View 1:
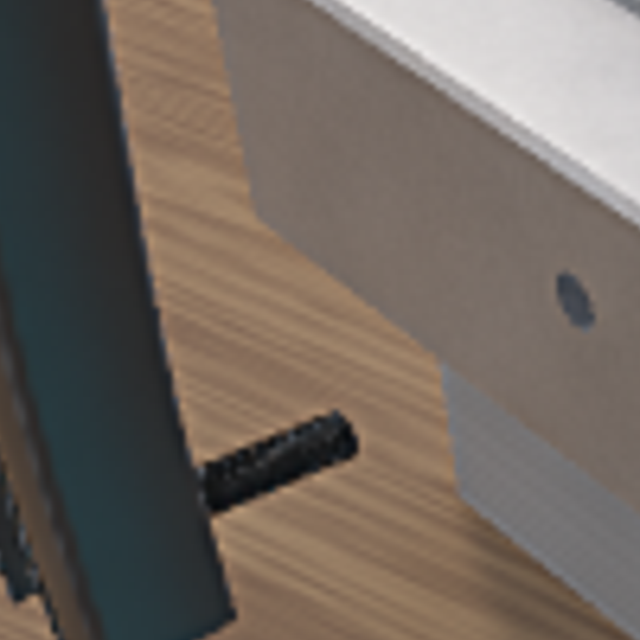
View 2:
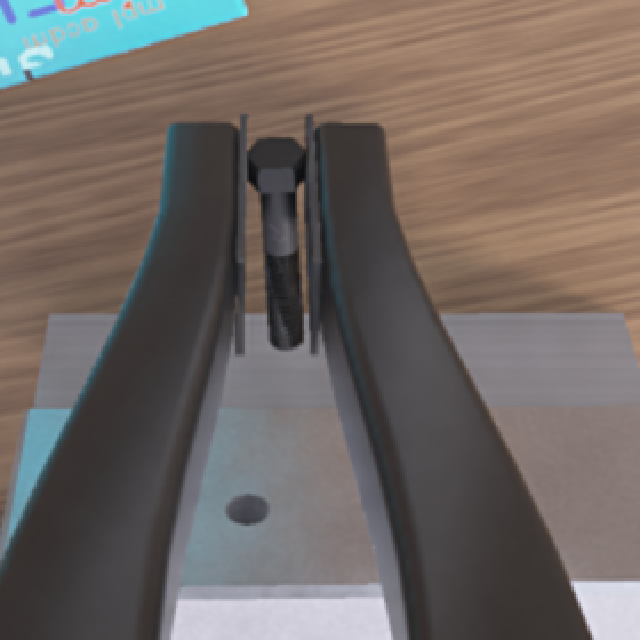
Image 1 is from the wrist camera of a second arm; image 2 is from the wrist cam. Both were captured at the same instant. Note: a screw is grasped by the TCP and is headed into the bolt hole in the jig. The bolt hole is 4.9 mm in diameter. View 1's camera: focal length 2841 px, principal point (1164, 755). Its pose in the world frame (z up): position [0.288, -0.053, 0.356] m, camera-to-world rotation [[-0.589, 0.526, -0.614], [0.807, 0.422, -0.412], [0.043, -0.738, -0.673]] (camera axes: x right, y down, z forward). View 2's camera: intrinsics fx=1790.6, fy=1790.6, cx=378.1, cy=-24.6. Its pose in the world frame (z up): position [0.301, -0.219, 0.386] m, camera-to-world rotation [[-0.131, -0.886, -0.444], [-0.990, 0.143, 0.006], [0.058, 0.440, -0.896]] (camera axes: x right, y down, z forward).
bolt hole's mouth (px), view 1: (574, 301)
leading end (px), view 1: (344, 433)
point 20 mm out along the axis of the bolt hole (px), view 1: (347, 399)
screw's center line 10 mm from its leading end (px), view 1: (229, 481)
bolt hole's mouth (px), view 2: (247, 509)
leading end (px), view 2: (286, 339)
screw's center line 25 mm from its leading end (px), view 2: (275, 155)
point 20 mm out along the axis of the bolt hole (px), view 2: (249, 364)
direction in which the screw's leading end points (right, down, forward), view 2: [0.02, 0.86, 0.51]
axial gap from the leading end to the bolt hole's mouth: 18.7 mm
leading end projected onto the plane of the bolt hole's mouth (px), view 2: (283, 472)
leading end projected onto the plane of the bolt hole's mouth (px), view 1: (551, 342)
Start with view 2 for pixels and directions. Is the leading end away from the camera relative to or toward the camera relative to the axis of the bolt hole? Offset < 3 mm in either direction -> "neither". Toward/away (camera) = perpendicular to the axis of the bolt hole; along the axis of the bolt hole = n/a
away
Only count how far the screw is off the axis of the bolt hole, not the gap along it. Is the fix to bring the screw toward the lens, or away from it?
Toward the lens, 6.0 mm.
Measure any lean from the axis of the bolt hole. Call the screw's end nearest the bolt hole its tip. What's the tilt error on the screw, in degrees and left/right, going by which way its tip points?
4° right
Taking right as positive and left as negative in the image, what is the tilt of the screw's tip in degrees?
4°
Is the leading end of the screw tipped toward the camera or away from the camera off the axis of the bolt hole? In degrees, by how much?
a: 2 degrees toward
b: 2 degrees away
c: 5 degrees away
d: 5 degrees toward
c
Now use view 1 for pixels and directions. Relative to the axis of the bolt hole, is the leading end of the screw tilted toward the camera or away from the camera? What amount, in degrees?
away, 6 degrees
